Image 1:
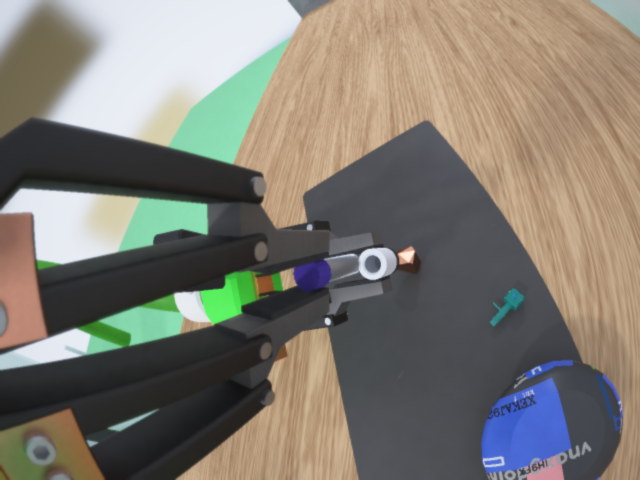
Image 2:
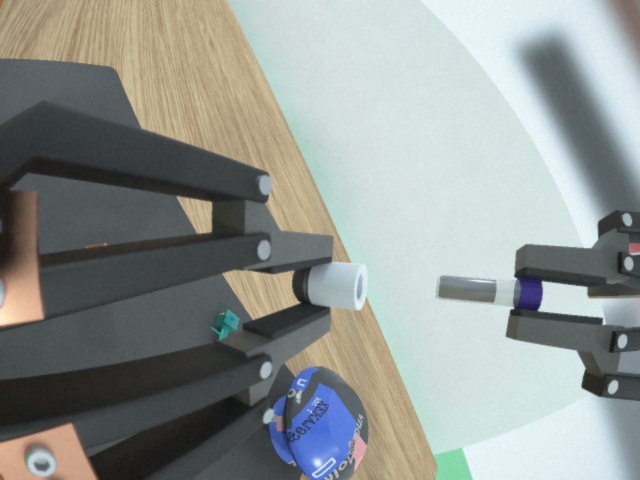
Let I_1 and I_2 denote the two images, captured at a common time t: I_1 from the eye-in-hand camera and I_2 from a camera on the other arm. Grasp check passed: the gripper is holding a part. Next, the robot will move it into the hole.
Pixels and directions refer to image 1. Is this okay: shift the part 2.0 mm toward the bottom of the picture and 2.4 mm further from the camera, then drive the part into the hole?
Yes. It's already straight, so go ahead.

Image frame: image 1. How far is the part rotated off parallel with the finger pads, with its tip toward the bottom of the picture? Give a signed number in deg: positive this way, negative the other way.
+2

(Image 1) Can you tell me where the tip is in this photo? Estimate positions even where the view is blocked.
[353, 263]

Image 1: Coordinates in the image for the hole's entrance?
[372, 264]

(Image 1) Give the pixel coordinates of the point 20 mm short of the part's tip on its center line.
[330, 269]

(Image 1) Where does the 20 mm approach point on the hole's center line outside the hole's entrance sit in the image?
[355, 267]

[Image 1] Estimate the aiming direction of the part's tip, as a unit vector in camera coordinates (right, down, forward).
[0.54, -0.04, 0.84]

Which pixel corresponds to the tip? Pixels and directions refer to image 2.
[436, 286]

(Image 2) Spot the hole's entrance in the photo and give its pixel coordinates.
[361, 287]

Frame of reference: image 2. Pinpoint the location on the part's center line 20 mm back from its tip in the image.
[494, 291]

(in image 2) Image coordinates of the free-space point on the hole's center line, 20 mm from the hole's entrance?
[418, 292]

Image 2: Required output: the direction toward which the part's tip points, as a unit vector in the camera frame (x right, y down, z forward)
[-0.91, -0.08, 0.41]

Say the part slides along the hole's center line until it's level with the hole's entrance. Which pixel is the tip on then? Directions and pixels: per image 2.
[363, 280]

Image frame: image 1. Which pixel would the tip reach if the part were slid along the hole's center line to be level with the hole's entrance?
[375, 259]
